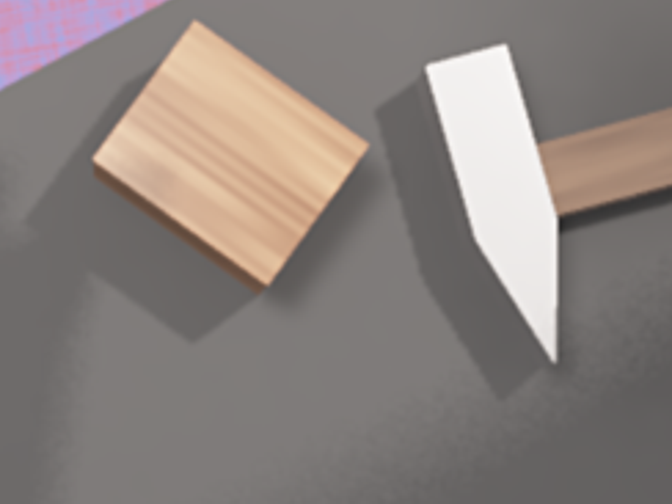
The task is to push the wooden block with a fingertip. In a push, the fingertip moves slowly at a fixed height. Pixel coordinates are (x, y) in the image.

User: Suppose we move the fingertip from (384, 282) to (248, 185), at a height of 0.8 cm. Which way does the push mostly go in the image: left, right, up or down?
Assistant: left

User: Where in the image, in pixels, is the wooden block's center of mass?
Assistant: (227, 161)

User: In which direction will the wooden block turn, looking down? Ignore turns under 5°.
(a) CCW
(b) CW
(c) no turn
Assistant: c
